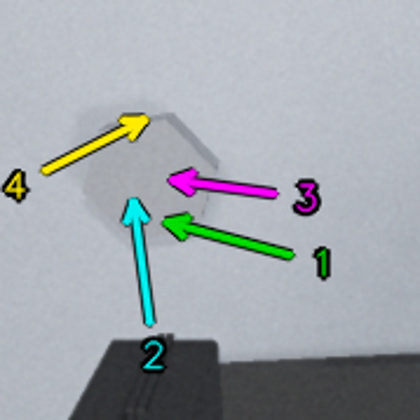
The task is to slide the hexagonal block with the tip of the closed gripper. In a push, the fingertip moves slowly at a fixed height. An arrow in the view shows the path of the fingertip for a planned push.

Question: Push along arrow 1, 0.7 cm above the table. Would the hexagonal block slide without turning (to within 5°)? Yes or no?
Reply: No
